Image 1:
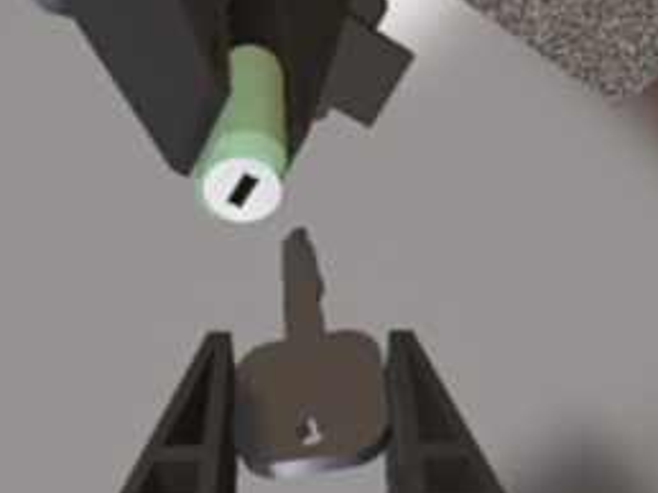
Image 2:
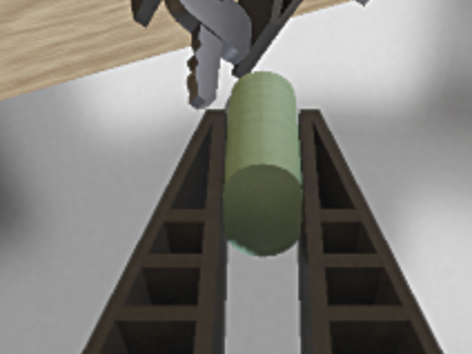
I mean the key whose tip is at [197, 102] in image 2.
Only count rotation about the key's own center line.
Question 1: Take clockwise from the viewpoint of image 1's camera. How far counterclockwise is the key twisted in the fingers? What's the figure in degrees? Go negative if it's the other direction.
11
